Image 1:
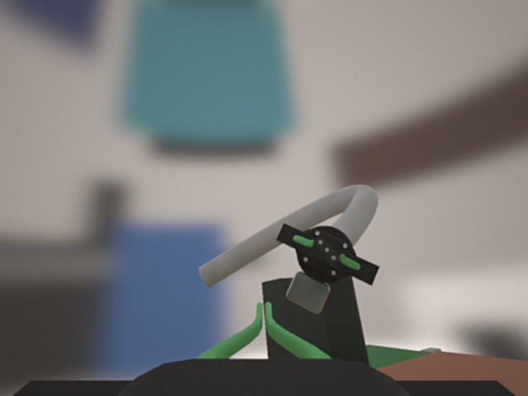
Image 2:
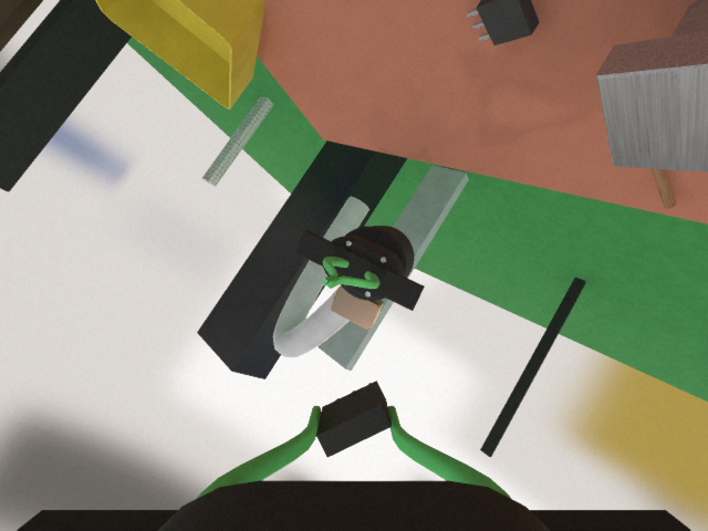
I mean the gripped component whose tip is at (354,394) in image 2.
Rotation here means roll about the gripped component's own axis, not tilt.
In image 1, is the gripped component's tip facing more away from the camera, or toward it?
Toward
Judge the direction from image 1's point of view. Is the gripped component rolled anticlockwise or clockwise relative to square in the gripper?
Clockwise
